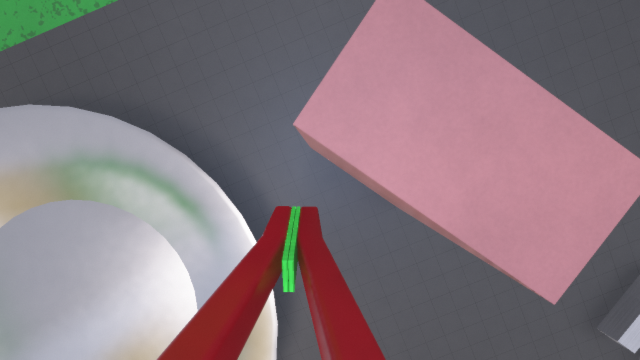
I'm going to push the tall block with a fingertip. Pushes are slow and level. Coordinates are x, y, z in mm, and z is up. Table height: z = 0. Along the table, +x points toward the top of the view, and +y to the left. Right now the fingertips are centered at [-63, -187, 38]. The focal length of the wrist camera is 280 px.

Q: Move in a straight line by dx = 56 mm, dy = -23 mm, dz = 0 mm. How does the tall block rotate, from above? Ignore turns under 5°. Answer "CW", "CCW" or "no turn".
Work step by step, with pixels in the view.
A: The push goes from [296, 219] to [348, 94].
In the view, it goes mostly up.
The center of mass is at [395, 153]. Projected to the push's height, it's at [384, 154].
The push's line passes left of the center of mass.
Pushing up, left of the center of mass, turns it clockwise.
Answer: CW

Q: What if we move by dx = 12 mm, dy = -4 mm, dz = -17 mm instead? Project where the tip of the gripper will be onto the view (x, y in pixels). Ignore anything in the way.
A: [306, 189]

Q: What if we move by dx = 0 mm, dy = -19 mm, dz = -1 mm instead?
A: [337, 218]

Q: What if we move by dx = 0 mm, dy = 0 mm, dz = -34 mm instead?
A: [301, 206]

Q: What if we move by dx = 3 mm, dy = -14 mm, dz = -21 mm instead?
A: [325, 204]

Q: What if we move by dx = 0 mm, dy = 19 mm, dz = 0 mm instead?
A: [255, 219]

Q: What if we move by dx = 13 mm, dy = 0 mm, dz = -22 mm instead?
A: [299, 186]

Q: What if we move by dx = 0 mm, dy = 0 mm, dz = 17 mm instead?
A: [293, 228]

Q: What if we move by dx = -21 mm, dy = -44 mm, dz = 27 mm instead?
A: [410, 290]
